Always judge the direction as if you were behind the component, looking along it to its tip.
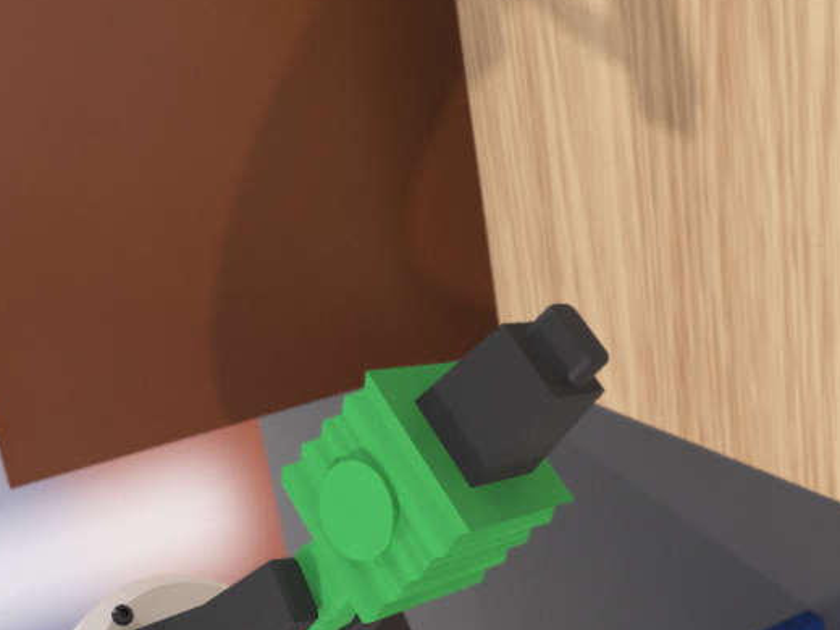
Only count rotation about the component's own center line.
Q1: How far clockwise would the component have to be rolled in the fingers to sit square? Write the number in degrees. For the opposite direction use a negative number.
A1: -8
